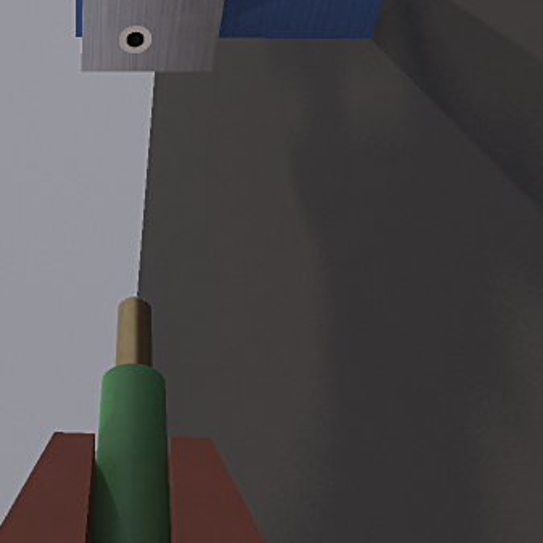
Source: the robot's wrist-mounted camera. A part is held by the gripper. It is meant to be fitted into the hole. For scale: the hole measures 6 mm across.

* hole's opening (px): (135, 39)
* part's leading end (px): (134, 304)
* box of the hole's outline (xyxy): [126, 31, 144, 47]
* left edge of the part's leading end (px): (123, 304)
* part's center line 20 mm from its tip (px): (132, 468)
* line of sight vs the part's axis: 57°
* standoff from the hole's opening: 80.3 mm
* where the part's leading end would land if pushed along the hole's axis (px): (111, 35)
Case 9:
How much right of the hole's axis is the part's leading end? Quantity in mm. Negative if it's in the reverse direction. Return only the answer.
-7.5
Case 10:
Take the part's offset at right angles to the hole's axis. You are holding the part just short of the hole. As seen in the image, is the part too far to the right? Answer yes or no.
No
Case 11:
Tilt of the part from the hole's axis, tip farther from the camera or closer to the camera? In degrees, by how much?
farther, 4°
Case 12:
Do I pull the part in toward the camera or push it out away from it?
Push it out away from the camera, 2.8 mm.
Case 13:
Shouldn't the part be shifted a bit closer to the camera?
No
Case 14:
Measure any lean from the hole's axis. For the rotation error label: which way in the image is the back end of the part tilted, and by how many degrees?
Left, 6°
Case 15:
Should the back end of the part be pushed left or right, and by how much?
Right, 6°
